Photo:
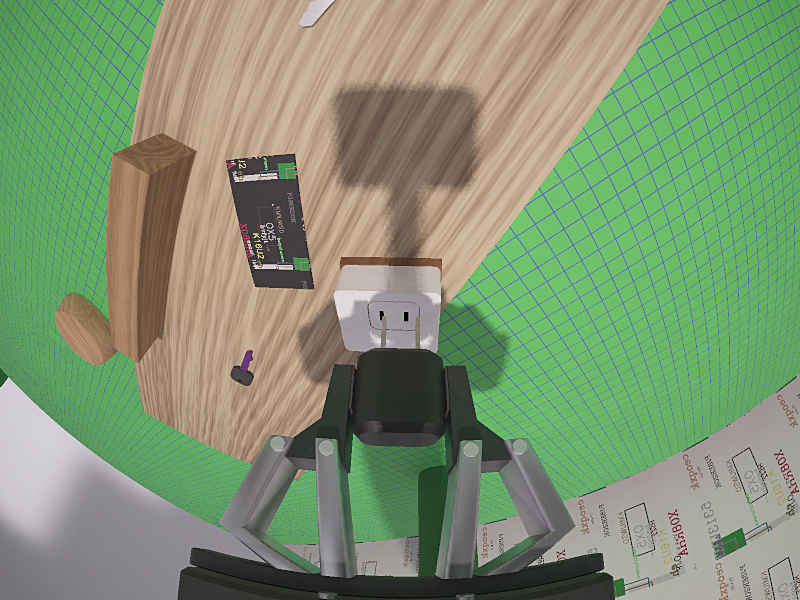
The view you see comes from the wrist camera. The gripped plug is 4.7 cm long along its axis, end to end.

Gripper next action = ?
Swing the gripped plug's rear end 4° to the left and 8° toward the viewer, pivoting on its tip. Roll it 3° anticlockwise, as seen from its rear end. Move the gripped plug 3 mm to the left and 32 mm away from the viewer. Then push it straight in.
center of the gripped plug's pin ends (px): (400, 320)
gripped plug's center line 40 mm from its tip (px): (398, 419)
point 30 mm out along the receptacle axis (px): (388, 362)
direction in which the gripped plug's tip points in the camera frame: [0.02, -0.78, 0.63]
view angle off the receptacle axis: 46°
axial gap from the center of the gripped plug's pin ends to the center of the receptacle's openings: 33 mm
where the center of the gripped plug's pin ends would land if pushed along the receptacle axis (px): (406, 268)
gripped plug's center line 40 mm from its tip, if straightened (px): (391, 412)
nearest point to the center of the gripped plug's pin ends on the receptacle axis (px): (387, 367)
